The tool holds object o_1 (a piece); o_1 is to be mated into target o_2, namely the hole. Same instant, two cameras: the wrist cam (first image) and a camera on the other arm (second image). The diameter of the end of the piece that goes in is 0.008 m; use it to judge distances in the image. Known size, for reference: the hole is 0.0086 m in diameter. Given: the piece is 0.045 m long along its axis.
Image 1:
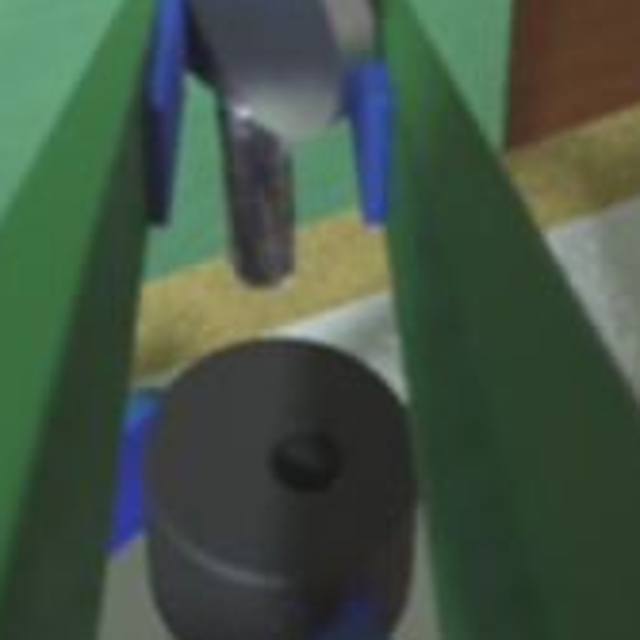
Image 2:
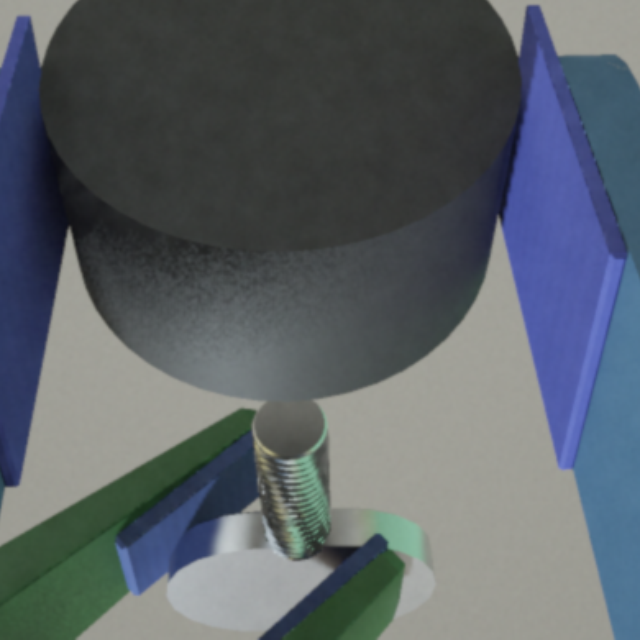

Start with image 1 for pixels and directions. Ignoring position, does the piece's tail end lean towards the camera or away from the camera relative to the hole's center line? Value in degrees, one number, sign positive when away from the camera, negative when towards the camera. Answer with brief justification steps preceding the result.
If it were straight, the piece would be seen about 48° from end-on
It's seen about 47° from end-on
Its tail end leans 48 - 47 = 1° towards the camera, so its leading end points away from the camera
So: -1
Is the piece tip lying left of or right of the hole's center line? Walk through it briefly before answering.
Leading end at (263, 265), hole at (307, 456)
Gap along the axis ≈ 29.0 mm
Pushed straight in, it lands at (264, 452)
Its miss has a component of 43.1 px left
Scale that way ≈ 8.16 px/mm
Offset = 43.1 / 8.16 = 5.3 mm
So: left
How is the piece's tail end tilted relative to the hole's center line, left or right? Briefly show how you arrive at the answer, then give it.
Leading end at (263, 265)
30 mm back along its center line: (247, 33)
If it were straight, that would be at (261, 32)
The difference has a component of 14.3 px left
At about 9.8 px/mm, that's 14.3 / 9.8 = 1.5 mm
Its tail end leans asin(1.5 / 30) = 3° that way, so its leading end points right
So: left
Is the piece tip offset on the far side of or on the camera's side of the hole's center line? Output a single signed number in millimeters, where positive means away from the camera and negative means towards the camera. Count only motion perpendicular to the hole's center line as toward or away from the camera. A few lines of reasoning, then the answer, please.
Image 1: leading end at (263, 265), hole at (307, 456)
Image 2: leading end at (289, 424), hole at (240, 216)
Let g be the gap along the axis, d the offset away from image 1's camera, and s the offset to the right in image 1
s ≈ -5.3 mm
In image 1 it looks 18.5 mm out along the axis: 0.63 g + 0.78 d + 0.02 s = 18.5
In image 2 it looks 21.5 mm out along the axis: 0.64 g - 0.47 d - 0.61 s = 21.5
Solving: g = 28.9 mm, d = 0.5 mm
So: 0.5
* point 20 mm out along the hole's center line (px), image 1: (309, 330)
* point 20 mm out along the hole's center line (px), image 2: (249, 346)
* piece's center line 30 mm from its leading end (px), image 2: (299, 557)
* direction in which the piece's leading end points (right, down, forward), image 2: [-0.03, -0.71, -0.70]
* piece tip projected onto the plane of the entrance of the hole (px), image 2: (285, 249)
